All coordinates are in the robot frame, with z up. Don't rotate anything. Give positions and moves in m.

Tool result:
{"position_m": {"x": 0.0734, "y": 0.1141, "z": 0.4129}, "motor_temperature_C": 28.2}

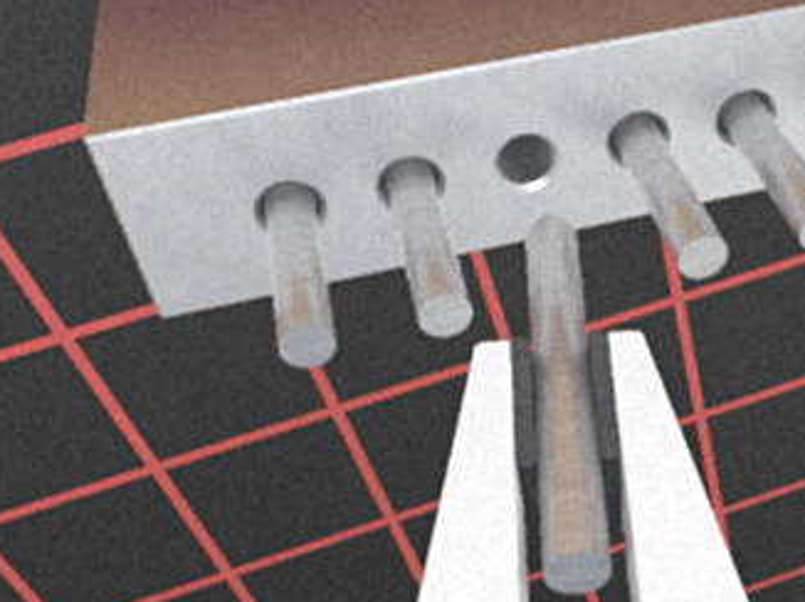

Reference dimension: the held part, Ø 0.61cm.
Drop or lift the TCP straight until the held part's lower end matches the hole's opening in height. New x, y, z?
{"x": 0.0734, "y": 0.1141, "z": 0.3994}
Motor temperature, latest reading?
28.2 C
